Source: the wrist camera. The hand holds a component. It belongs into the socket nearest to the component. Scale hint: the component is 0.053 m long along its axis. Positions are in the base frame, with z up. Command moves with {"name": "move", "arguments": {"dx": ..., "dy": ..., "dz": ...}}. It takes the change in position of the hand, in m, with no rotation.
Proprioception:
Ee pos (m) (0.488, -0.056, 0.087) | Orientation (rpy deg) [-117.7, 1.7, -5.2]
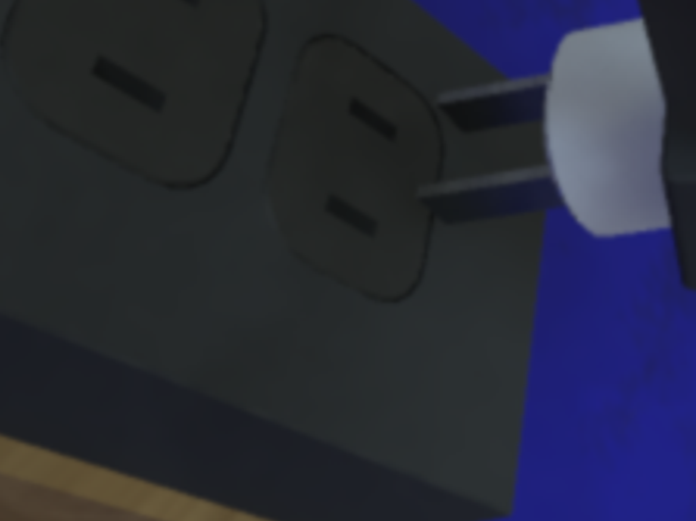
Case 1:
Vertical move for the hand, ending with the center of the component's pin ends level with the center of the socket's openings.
{"name": "move", "arguments": {"dx": 0.000, "dy": 0.000, "dz": -0.004}}

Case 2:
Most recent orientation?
[-117.7, 1.7, -5.2]
